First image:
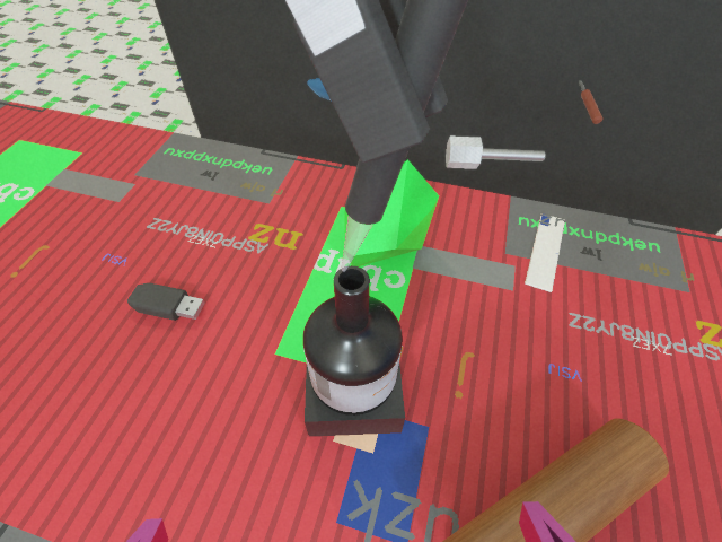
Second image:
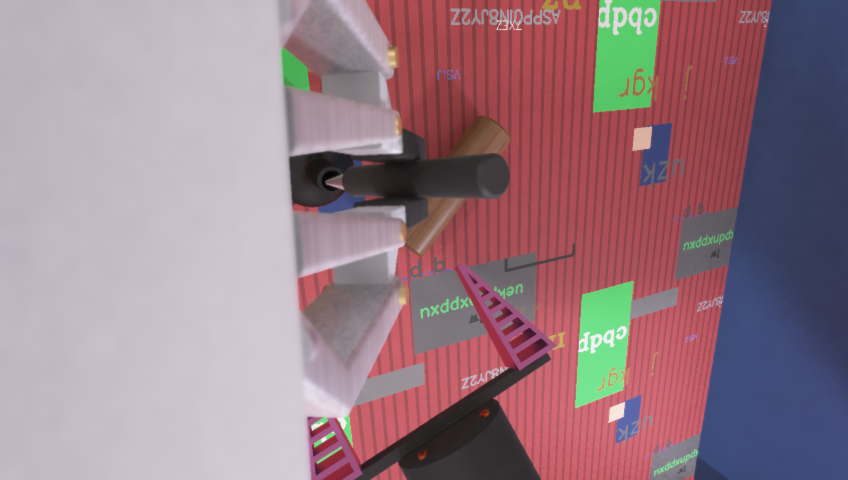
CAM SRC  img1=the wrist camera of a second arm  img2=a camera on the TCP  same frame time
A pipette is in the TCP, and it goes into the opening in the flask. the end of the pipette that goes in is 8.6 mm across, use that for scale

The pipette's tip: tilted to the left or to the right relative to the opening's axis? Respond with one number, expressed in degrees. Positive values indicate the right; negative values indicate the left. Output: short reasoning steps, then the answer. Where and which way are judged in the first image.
Tip at (343, 269)
50 mm back along its center line: (388, 140)
If it were straight, that would be at (337, 144)
The difference has a component of 51.4 px to the right
At about 3.99 px/mm, that's 51.4 / 3.99 = 12.9 mm
Its tail end leans asin(12.9 / 50) = 15° that way, so its tip points to the left
Final answer: -15
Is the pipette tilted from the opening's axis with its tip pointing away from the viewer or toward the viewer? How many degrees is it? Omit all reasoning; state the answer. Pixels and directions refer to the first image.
Toward, 5°
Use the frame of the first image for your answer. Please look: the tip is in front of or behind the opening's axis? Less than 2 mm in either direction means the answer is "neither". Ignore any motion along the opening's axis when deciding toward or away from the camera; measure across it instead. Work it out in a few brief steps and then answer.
The first image: tip at (343, 269), opening at (351, 279)
The second image: tip at (327, 182), opening at (331, 180)
Let g be the gap along the axis, d the offset away from the first image's camera, and s the offset to the right in the first image
s ≈ -2.6 mm
In the first image it looks 3.3 mm out along the axis: 0.59 g + 0.81 d + 0.01 s = 3.3
In the second image it looks -1.1 mm out along the axis: 0.28 g - 0.85 d + 0.45 s = -1.1
Solving: g = 4.0 mm, d = 1.2 mm
Final answer: neither
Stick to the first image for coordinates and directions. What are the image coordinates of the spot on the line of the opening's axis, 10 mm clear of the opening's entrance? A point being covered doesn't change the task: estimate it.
(351, 261)
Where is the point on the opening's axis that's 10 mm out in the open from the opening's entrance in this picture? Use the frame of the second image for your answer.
(337, 184)
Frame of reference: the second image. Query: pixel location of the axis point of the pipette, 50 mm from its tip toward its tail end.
(387, 180)
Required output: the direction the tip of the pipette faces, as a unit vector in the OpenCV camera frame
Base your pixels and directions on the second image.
[-0.58, -0.07, 0.81]
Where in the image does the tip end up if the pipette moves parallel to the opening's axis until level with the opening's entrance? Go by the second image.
(325, 180)
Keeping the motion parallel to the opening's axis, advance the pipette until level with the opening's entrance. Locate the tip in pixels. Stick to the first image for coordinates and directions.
(343, 276)
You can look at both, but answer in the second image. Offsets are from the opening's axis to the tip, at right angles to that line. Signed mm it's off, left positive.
2.9 mm
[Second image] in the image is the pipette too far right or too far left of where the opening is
too far left
